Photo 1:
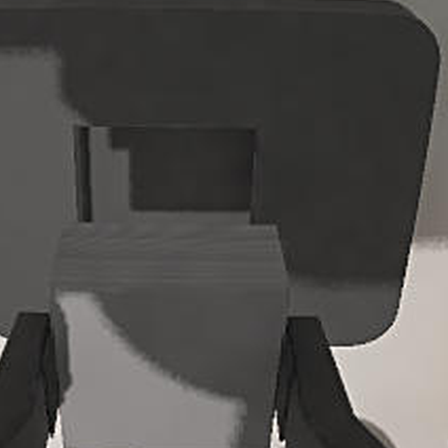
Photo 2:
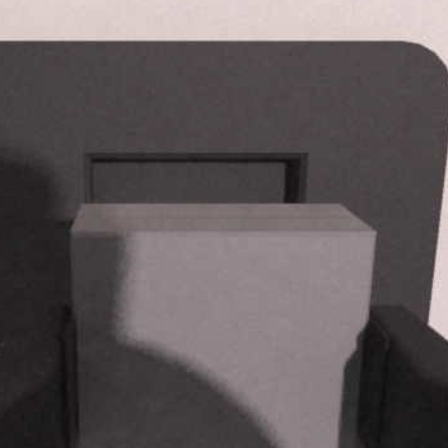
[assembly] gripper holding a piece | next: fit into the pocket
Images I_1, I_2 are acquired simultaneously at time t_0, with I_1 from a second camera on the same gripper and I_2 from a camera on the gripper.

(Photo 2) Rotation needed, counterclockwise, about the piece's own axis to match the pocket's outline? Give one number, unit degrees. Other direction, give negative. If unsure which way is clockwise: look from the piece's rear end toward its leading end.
0
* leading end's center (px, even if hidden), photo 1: (168, 308)
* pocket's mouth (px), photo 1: (168, 209)
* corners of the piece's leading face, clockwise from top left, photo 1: (66, 223), (272, 225), (257, 379), (77, 377)
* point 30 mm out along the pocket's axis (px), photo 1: (167, 274)
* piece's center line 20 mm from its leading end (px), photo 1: (167, 370)
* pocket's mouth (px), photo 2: (193, 262)
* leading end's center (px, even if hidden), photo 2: (206, 325)
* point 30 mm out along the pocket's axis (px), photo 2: (203, 300)
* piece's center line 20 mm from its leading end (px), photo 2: (217, 367)
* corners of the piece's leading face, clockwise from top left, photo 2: (85, 206), (334, 206), (318, 433), (90, 433)
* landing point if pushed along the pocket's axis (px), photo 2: (192, 263)
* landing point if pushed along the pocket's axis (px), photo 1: (169, 208)
